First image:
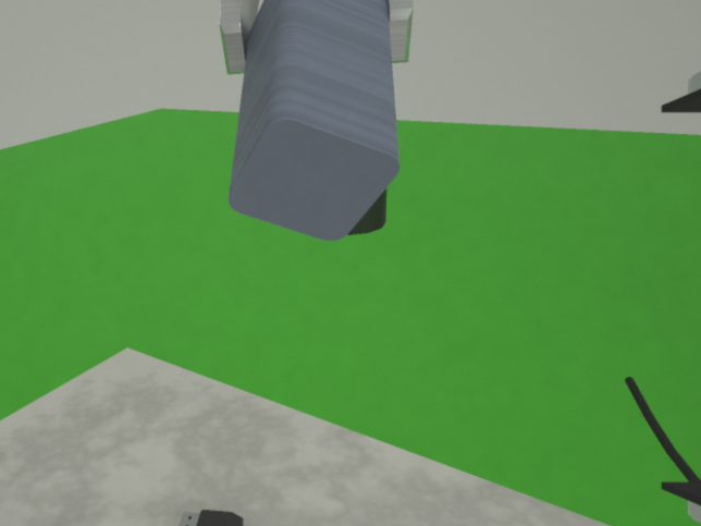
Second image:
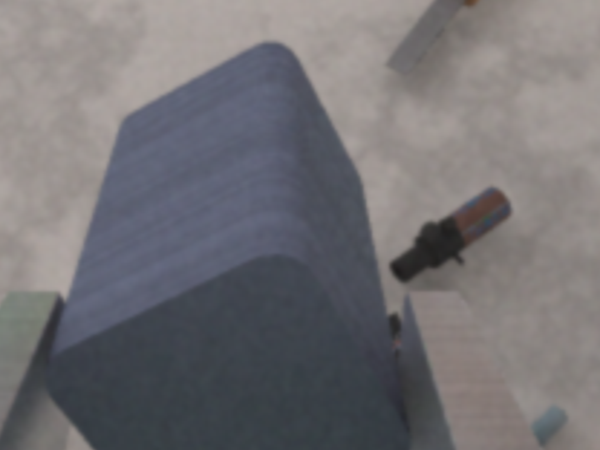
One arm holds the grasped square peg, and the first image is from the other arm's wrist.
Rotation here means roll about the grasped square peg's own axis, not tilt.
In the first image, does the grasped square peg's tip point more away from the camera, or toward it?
Toward
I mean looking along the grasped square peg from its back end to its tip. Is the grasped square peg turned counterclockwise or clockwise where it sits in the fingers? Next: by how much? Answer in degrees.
Counterclockwise, 29°
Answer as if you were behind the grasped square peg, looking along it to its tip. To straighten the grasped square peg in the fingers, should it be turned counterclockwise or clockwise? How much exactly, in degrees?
Clockwise, 29°
